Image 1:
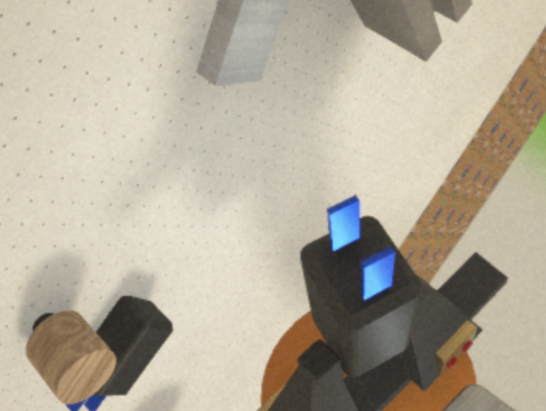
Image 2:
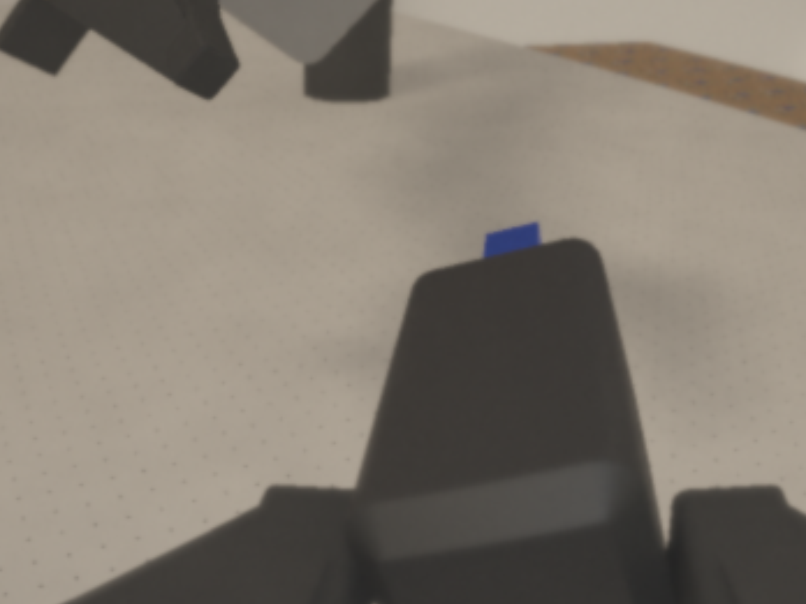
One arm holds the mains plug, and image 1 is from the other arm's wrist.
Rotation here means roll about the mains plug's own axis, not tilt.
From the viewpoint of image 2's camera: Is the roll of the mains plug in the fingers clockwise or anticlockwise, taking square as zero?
anticlockwise
